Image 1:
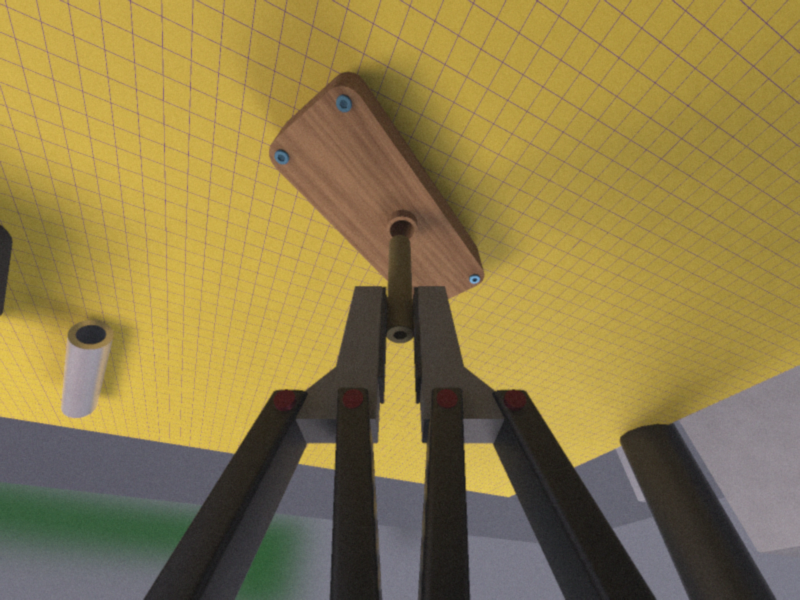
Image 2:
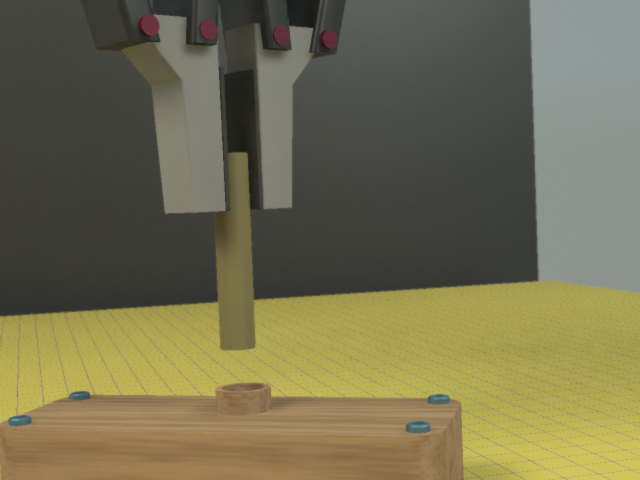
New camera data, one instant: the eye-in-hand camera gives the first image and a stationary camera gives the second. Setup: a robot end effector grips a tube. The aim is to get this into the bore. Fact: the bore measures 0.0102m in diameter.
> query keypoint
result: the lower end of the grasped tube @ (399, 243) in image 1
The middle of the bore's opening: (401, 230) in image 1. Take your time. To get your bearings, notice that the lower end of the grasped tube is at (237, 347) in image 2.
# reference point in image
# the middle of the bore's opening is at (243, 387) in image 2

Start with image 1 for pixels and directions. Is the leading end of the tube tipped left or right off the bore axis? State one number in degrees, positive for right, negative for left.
0

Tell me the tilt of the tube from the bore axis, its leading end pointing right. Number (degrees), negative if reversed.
0

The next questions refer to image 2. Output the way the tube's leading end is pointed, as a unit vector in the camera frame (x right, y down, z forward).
[0.04, 1.00, 0.04]

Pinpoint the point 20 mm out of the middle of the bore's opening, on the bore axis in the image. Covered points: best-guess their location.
(239, 303)

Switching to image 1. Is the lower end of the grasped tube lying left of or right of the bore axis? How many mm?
Left, 0.9 mm

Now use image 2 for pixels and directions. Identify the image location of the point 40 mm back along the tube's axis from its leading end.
(230, 179)

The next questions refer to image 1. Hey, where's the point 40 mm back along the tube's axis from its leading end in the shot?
(400, 319)

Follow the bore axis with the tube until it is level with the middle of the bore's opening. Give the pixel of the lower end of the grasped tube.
(399, 230)

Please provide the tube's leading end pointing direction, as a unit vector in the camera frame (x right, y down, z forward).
[0.00, -0.70, 0.71]

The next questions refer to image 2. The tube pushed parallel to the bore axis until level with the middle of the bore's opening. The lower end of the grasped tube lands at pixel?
(239, 387)
